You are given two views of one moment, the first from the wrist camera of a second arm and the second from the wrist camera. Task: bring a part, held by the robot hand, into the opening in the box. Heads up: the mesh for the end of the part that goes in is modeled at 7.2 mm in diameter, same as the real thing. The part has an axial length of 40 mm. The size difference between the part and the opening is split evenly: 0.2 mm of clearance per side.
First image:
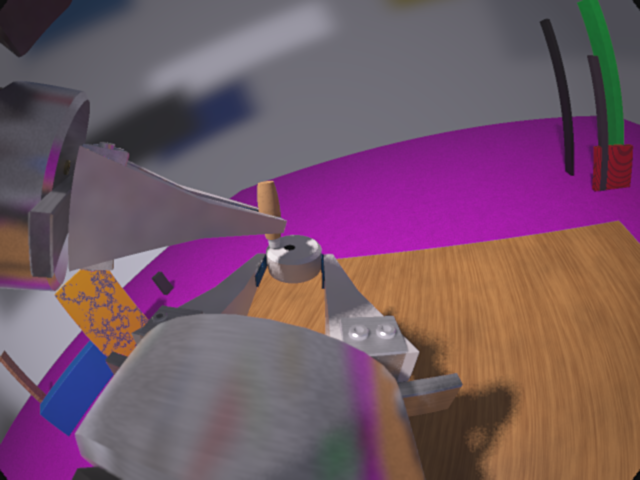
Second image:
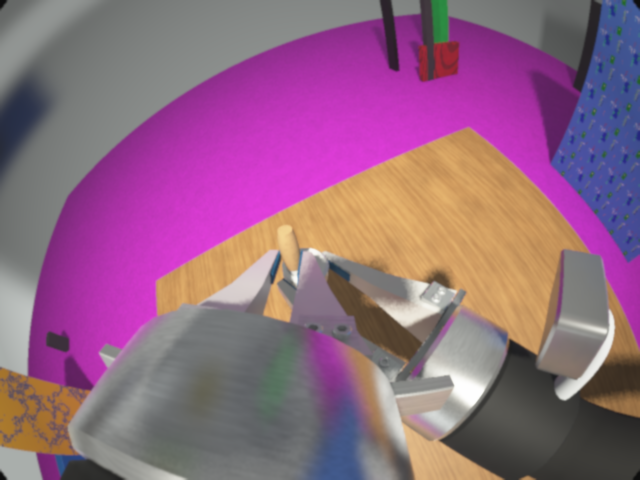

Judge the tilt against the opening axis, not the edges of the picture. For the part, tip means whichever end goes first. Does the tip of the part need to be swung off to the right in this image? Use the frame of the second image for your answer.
No.
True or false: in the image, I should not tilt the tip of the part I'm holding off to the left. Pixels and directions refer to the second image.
False
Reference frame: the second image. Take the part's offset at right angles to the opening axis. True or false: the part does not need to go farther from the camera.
False
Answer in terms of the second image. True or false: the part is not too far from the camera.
True
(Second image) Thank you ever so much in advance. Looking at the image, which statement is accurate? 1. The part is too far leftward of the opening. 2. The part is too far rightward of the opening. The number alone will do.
1
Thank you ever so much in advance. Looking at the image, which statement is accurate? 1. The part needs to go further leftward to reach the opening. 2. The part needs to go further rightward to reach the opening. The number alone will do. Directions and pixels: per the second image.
2
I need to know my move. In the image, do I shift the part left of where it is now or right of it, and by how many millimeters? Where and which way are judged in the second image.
Right of it, 6.8 mm
